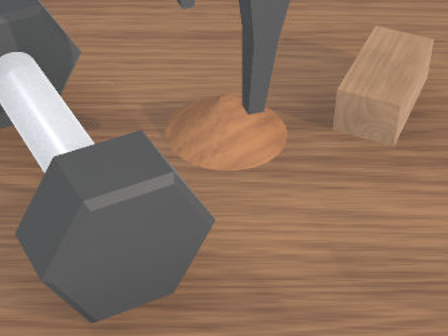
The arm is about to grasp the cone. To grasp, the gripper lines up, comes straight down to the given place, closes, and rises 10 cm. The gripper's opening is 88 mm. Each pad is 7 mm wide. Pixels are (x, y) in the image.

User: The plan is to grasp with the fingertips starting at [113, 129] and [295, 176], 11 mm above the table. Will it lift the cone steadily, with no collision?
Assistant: No
